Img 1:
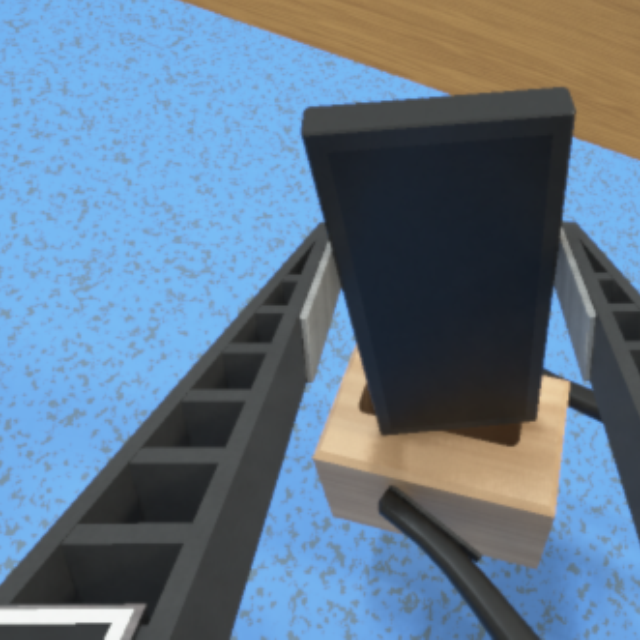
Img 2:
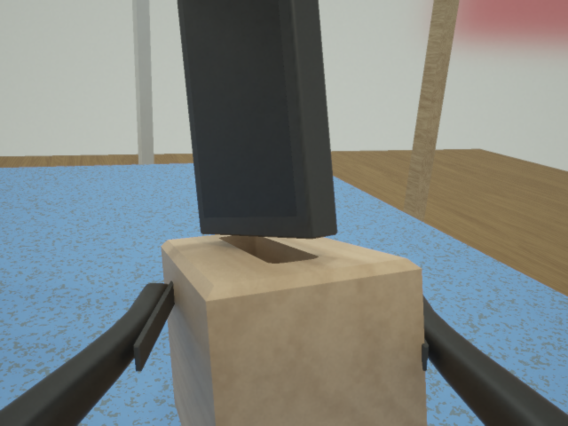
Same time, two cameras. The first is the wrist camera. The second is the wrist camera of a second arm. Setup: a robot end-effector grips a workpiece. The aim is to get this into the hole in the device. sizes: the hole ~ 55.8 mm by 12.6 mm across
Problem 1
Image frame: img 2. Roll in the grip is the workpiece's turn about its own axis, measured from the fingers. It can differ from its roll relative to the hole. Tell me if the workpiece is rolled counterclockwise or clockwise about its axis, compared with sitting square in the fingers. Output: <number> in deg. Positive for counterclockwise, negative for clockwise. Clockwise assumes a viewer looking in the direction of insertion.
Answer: 4
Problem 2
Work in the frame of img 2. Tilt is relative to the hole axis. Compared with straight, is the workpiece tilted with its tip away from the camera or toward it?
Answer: It's tilted with its tip toward the camera.
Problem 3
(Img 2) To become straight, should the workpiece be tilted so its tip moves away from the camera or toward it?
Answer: It should be tilted so its tip moves away from the camera.
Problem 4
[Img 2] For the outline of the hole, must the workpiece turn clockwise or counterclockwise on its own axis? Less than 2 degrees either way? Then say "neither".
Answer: clockwise
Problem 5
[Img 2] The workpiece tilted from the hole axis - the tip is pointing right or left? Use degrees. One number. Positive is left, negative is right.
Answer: -1
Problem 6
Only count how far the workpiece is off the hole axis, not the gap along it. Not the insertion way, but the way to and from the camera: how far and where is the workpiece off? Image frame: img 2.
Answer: 7.0 mm too close to the camera
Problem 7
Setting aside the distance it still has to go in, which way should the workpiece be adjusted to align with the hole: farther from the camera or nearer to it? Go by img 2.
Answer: Farther
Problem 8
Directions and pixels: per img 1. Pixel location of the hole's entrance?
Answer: [439, 412]
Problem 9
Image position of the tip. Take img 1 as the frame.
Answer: [458, 416]
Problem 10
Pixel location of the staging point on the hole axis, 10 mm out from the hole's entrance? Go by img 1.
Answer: [439, 398]
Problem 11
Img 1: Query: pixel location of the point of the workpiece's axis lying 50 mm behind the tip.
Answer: [452, 336]
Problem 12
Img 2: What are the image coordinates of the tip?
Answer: [259, 234]
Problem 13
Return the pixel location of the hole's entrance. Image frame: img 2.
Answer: [260, 245]
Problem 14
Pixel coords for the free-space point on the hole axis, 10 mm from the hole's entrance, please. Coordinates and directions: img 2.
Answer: [258, 210]
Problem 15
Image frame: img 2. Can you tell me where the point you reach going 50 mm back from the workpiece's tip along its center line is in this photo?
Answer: [241, 41]
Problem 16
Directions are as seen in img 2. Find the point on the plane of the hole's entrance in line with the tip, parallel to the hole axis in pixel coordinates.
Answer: [260, 249]
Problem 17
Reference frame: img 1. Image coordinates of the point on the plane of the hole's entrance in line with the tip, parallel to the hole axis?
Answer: [457, 422]
